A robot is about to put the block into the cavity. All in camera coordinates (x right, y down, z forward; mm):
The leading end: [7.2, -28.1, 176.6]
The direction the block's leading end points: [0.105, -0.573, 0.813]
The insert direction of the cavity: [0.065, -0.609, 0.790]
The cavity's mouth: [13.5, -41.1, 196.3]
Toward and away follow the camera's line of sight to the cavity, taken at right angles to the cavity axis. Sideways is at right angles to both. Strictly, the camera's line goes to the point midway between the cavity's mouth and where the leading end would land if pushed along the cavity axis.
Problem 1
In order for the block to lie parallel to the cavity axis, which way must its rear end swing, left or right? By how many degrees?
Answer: right, 2°
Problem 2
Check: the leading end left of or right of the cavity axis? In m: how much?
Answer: left, 0.0048 m
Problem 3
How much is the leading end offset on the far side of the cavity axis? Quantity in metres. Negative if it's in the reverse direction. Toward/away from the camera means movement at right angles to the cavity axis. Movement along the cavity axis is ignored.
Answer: -0.0017
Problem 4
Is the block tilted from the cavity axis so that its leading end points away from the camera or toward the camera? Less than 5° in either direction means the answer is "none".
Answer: none
